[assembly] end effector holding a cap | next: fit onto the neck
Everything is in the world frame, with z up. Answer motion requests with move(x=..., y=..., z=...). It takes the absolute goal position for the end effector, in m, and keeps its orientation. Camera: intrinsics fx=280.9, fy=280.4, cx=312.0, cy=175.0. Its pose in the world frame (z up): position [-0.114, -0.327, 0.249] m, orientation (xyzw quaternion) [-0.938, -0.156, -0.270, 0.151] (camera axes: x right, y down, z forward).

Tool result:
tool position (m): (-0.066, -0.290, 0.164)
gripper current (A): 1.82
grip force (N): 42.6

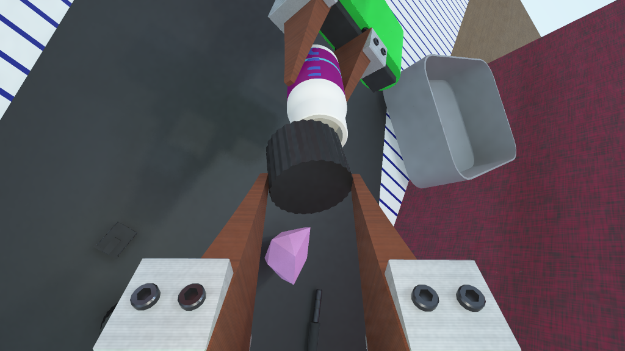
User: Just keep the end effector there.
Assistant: move(x=-0.066, y=-0.290, z=0.164)
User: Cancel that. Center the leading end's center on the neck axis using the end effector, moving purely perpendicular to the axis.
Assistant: move(x=-0.060, y=-0.289, z=0.167)
